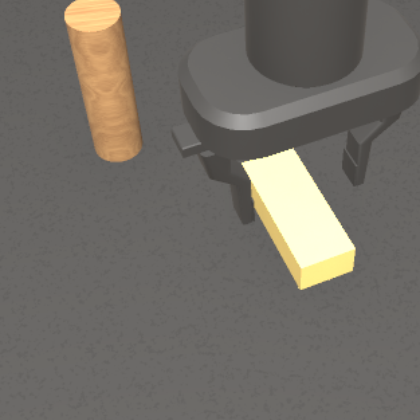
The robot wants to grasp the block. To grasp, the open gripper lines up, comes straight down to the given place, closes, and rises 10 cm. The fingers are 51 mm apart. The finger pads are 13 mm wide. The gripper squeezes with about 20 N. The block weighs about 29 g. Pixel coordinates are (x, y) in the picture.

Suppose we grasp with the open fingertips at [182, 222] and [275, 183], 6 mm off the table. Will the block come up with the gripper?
No.
